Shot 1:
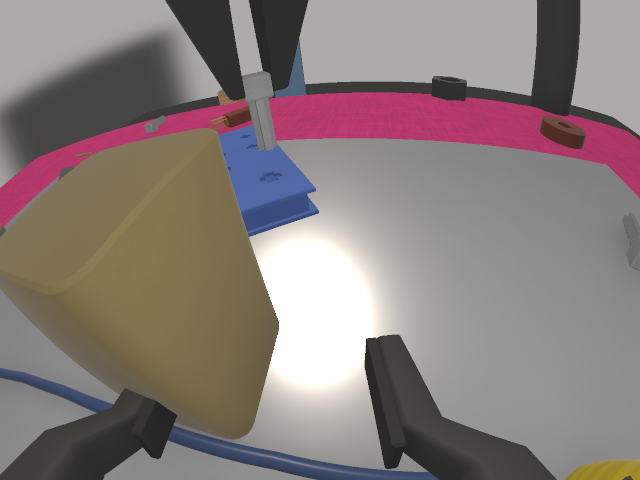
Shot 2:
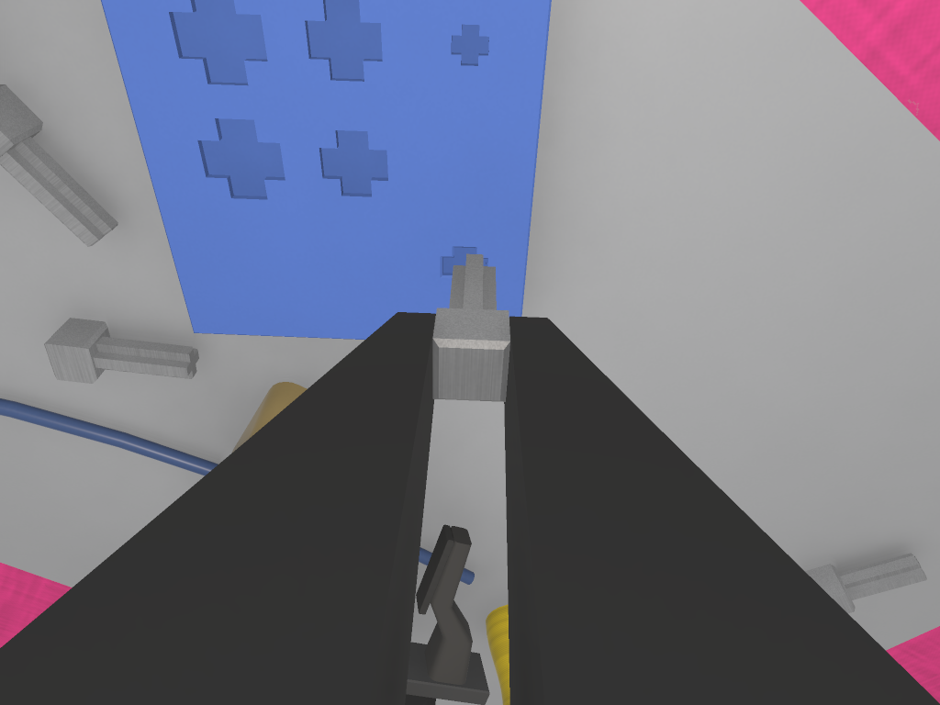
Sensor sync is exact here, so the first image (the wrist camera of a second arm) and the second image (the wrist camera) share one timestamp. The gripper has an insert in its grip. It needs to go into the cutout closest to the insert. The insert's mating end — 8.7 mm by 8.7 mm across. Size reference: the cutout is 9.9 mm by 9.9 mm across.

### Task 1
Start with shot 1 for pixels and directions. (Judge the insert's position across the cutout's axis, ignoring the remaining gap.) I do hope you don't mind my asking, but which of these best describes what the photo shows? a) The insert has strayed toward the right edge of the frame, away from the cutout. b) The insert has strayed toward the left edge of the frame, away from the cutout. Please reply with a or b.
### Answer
a

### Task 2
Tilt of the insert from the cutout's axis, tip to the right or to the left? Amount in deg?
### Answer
Right, 0.3°

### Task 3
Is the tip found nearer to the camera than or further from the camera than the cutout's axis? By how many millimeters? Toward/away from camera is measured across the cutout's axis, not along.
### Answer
Further, 6.1 mm

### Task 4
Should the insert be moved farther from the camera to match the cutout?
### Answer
No

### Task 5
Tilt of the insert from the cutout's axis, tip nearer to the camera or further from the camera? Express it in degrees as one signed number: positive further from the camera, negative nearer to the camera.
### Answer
-2.1

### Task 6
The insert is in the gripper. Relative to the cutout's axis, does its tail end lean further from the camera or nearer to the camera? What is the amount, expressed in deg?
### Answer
Further, 2.1°

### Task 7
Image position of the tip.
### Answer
(267, 148)

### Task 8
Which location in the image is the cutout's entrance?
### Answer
(270, 176)

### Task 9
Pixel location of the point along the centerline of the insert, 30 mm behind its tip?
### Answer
(255, 86)

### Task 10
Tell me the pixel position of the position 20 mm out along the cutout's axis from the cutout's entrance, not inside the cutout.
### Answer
(262, 137)

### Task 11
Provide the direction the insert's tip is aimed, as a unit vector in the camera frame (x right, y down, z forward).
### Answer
[0.12, 0.77, 0.62]

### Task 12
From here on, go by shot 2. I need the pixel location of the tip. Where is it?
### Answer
(474, 272)

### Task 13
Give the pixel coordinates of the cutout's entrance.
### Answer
(463, 268)

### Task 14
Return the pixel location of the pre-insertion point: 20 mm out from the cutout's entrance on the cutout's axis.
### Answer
(460, 316)

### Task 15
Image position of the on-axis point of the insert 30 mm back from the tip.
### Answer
(471, 354)

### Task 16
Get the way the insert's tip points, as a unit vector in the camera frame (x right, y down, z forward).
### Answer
[0.03, -0.56, 0.83]

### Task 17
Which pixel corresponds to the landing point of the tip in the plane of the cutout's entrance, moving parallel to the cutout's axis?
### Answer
(475, 245)

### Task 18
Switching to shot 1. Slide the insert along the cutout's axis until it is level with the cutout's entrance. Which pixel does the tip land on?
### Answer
(272, 170)

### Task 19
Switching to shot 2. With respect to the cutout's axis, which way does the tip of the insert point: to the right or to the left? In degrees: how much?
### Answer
0.0°
